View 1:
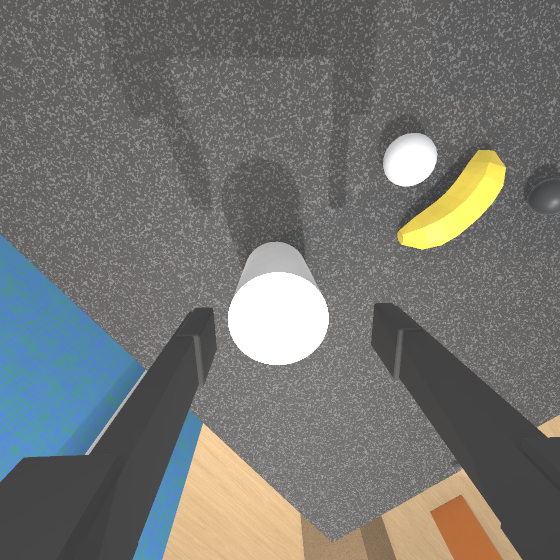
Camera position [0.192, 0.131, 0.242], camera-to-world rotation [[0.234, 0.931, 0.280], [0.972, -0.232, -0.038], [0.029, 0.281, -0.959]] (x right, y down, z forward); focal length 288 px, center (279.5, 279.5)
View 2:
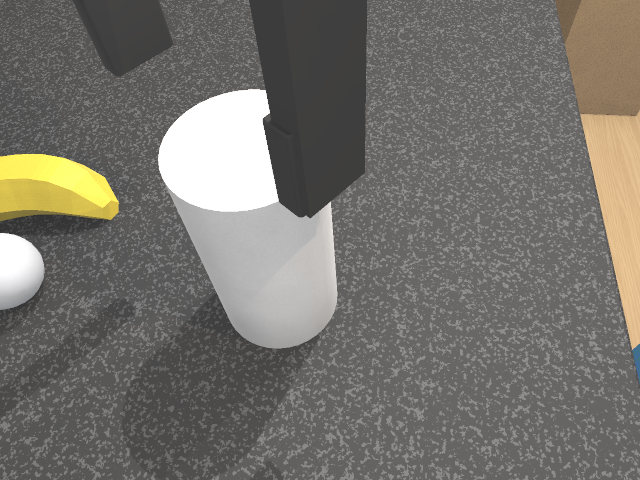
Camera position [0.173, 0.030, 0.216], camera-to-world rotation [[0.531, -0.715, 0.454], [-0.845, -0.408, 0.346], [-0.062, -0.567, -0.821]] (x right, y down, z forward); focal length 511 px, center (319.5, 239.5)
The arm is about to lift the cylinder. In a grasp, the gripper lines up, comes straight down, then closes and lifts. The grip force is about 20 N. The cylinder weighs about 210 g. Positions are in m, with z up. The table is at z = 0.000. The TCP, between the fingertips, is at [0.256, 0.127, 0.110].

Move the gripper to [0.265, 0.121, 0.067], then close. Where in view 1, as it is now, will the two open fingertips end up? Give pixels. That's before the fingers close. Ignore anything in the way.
[223, 313] and [343, 309]

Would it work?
Yes.

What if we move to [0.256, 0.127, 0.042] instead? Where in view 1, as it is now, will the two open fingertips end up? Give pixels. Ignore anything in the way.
[232, 287] and [341, 284]

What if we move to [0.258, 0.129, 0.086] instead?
[227, 312] and [362, 308]

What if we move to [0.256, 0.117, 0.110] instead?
[196, 333] and [352, 329]

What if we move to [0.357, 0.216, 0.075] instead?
[388, 405] and [499, 401]
